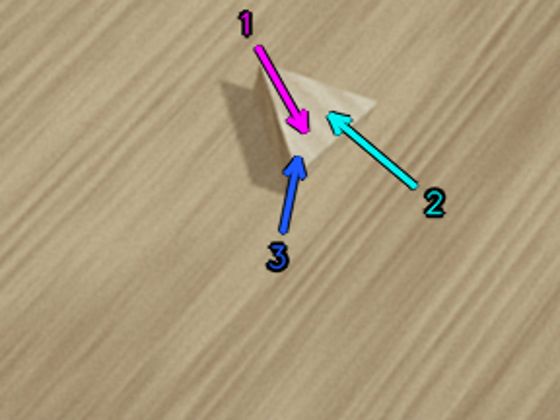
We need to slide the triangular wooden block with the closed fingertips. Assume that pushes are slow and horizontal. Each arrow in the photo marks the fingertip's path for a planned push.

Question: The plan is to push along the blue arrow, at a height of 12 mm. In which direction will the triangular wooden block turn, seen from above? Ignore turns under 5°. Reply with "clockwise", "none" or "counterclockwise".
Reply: none
